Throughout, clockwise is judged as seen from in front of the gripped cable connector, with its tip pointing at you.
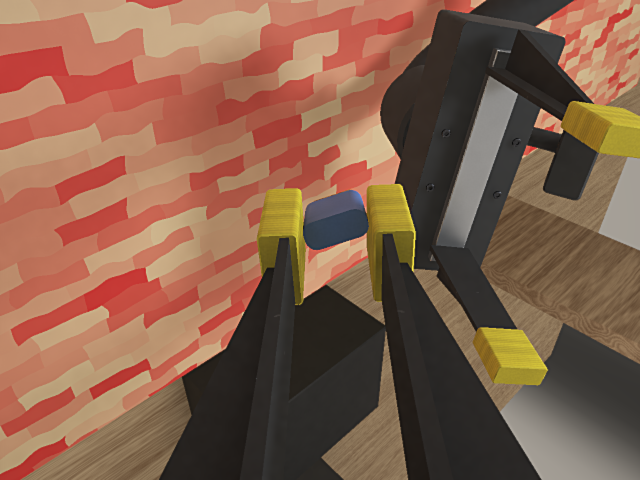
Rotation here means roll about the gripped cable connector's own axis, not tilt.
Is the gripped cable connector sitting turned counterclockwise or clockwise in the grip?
clockwise
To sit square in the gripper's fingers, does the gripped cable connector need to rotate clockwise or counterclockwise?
counterclockwise
